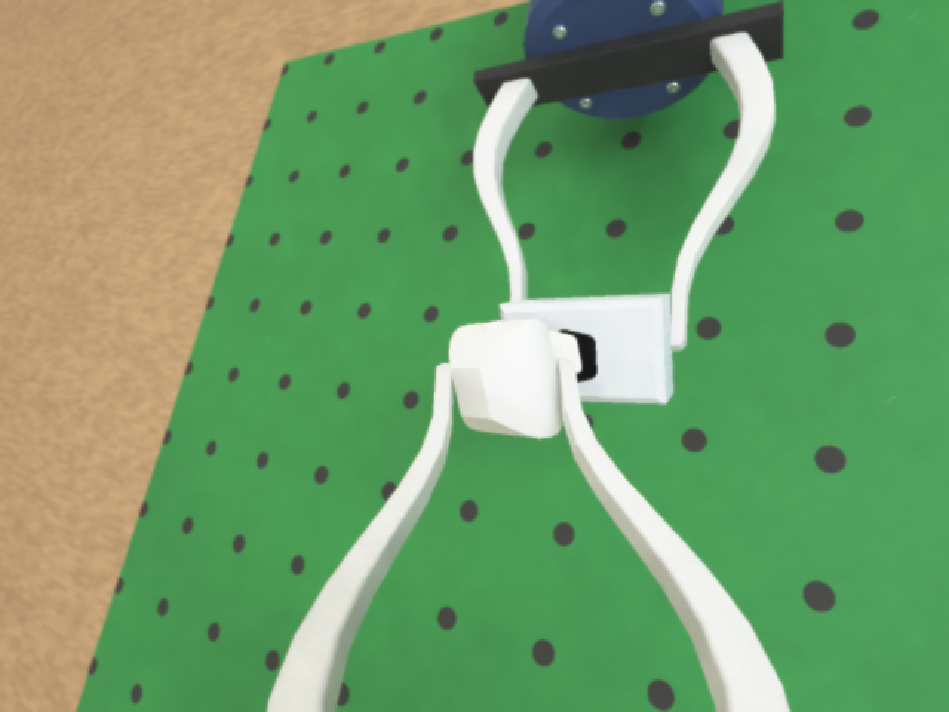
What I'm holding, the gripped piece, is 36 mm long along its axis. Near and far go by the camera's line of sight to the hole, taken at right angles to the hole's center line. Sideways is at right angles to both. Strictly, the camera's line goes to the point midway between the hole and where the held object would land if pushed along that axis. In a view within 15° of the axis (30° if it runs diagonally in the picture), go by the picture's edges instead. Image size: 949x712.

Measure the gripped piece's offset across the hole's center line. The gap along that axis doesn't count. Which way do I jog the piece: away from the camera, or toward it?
toward
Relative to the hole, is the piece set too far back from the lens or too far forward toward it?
Too far back from the lens, 0.9 mm.
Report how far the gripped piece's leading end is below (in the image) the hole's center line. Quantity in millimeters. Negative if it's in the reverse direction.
-2.2
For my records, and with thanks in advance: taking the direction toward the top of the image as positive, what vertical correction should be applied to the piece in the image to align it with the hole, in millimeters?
-2.2 mm
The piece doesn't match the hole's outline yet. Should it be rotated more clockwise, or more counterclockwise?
It should be rotated more clockwise.
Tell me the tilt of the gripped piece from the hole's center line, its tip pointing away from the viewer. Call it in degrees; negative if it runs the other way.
-24
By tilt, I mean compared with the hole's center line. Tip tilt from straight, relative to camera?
24° toward the camera.
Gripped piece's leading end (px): [567, 353]
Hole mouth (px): [576, 357]
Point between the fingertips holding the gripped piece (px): [504, 366]
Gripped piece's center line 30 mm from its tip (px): [489, 385]
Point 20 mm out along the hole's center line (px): [554, 371]
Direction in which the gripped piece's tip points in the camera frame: [0.75, -0.25, 0.62]
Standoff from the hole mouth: 2.6 mm
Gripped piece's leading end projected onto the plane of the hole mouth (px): [569, 352]
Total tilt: 25 deg
